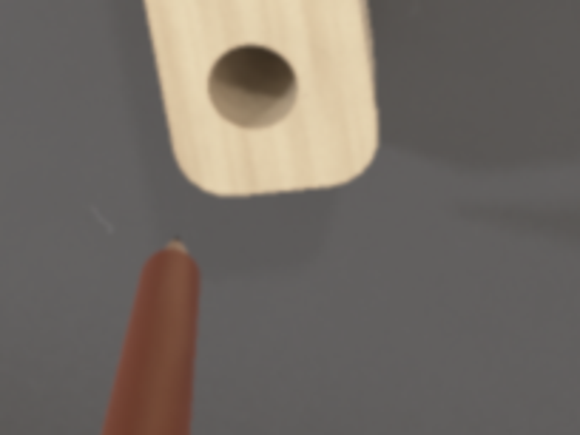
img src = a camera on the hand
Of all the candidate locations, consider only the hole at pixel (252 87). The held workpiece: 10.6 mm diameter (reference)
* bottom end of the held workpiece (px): (176, 239)
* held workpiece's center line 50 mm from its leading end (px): (162, 327)
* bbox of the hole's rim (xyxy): [207, 44, 298, 129]
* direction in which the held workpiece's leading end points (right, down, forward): [0.00, 0.00, 1.00]
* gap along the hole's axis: 4.4 mm
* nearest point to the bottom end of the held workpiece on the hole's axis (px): (250, 96)
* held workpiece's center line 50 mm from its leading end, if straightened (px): (130, 405)
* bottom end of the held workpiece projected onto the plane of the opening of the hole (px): (179, 228)
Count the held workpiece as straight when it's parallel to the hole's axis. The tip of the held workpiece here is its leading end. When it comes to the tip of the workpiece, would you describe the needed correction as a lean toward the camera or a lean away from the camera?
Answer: Toward
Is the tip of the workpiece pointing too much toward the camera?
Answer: No
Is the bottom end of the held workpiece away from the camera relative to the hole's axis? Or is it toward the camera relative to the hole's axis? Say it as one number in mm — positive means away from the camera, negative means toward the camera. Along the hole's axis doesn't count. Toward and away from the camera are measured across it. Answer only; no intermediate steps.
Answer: 33.6
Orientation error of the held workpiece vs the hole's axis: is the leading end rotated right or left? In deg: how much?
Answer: left, 2 deg
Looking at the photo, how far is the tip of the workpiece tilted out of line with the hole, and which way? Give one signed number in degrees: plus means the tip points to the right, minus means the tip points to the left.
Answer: -2°
